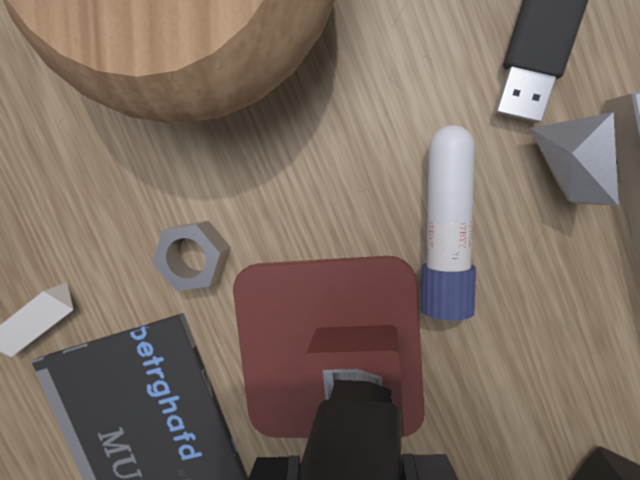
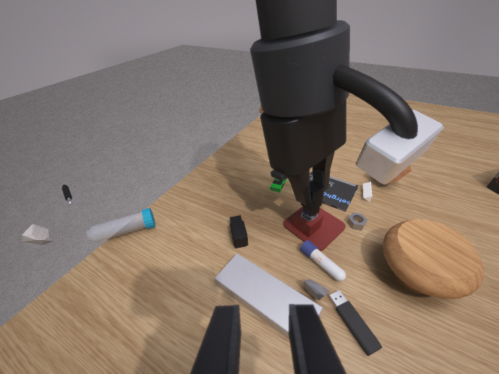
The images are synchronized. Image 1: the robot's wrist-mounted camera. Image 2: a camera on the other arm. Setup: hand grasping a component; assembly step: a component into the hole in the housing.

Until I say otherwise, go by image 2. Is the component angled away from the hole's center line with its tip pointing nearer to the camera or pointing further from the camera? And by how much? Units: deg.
4 deg nearer

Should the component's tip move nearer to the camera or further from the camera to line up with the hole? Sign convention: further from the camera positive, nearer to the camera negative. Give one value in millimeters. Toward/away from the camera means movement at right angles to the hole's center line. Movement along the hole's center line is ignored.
4.5

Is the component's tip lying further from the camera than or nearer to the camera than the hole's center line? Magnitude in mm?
4.5 mm nearer

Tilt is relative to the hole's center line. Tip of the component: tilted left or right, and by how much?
Right by 2°

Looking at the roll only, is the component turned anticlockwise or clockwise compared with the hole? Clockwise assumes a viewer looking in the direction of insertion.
Clockwise

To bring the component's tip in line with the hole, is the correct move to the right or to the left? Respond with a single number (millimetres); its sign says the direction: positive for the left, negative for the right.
1.0
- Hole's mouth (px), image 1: (354, 396)
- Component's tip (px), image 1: (363, 405)
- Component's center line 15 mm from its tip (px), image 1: (358, 445)
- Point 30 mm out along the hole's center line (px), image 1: (344, 469)
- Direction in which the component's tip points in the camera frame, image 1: [0.17, -0.24, 0.96]
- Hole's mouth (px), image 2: (308, 215)
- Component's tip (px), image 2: (310, 212)
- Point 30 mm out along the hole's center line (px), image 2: (311, 196)
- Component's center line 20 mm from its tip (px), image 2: (312, 198)
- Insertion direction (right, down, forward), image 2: [0.03, 0.76, 0.65]
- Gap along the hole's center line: 10.2 mm
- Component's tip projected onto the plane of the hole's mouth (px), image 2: (309, 218)
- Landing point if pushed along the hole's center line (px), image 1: (365, 385)

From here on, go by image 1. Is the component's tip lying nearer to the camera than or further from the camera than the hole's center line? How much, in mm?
3.7 mm nearer

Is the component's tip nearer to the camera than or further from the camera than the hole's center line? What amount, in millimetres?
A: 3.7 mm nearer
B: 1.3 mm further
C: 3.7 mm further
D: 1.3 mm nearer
A
